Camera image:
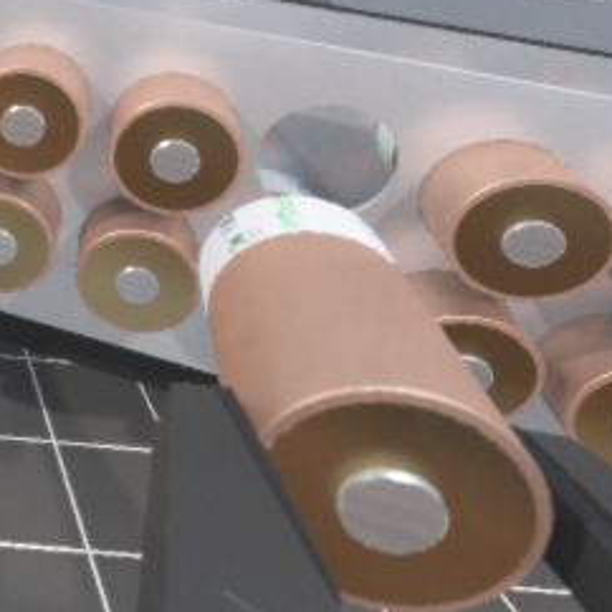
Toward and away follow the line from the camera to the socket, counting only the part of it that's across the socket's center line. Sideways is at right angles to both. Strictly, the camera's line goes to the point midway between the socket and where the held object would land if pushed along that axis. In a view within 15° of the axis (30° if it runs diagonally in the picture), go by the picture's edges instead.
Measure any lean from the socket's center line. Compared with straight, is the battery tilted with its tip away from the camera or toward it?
It's tilted with its tip away from the camera.

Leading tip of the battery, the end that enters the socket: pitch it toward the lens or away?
Toward the lens

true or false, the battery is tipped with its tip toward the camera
false

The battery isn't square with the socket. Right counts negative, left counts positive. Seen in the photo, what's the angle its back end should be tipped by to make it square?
3°

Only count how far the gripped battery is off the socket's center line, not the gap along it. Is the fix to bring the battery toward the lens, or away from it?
Away from the lens, 11.5 mm.

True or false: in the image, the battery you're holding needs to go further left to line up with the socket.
False

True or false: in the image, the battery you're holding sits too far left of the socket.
True

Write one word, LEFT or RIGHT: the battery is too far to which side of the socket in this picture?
LEFT
